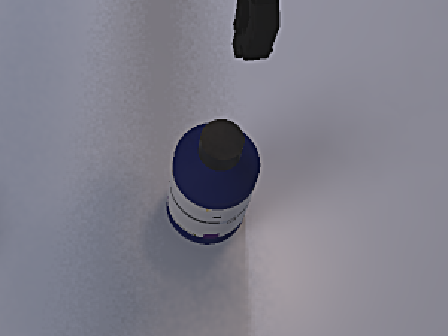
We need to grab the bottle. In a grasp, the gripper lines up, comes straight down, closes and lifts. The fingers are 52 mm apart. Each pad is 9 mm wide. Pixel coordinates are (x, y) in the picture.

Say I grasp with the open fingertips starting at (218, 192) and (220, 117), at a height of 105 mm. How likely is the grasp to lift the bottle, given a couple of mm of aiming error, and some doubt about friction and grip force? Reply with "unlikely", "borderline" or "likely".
likely
